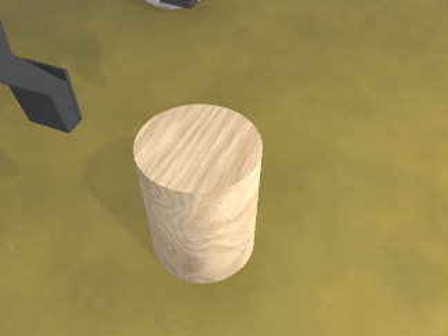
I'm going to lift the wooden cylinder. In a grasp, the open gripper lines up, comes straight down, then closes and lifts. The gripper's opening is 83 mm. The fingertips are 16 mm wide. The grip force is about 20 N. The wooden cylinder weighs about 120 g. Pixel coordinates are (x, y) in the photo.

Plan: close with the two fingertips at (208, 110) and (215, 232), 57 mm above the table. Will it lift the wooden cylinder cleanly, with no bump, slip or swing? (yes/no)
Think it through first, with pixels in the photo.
Way in: clear.
The fingers overlap it by 18 mm from their tips.
Width at the pads: 57 mm
Once gripped, the pads press on it head-on.
Weight: about 120 g
Center of mass: (201, 197), 5 mm horizontally from the middle of where it's gripped
The pads can hold that.
Answer: yes
